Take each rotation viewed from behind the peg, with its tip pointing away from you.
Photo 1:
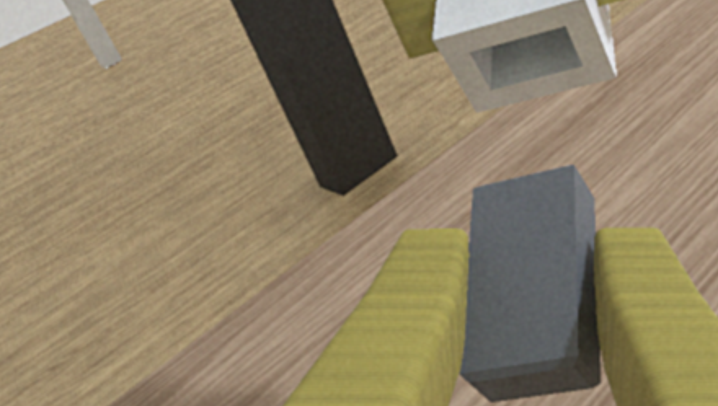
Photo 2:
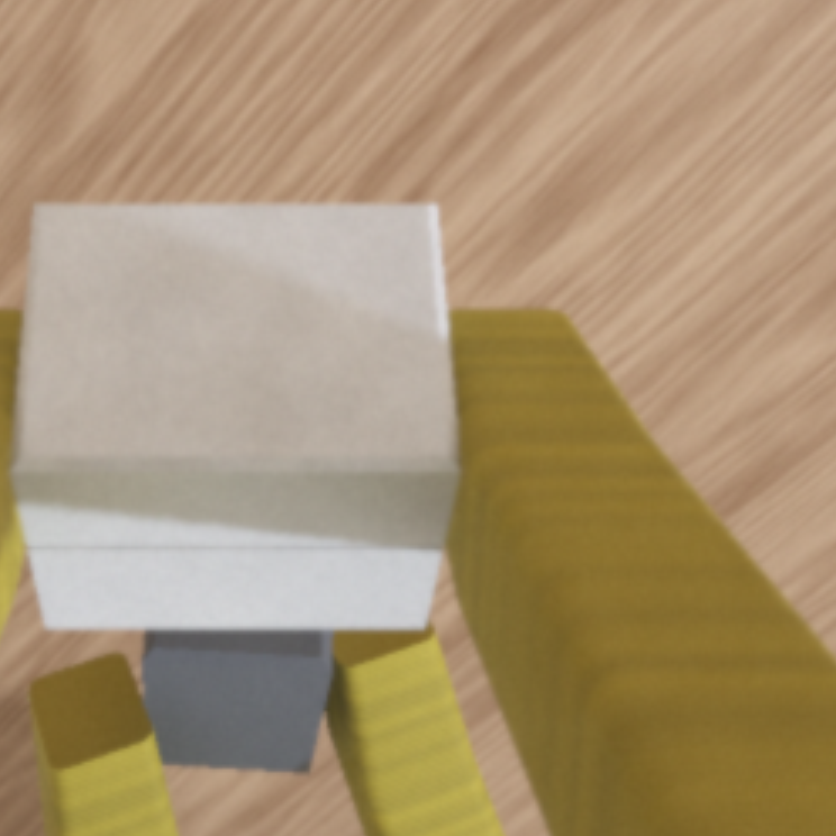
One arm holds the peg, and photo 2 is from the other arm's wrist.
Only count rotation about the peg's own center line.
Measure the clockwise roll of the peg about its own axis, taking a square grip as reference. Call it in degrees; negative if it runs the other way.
-22
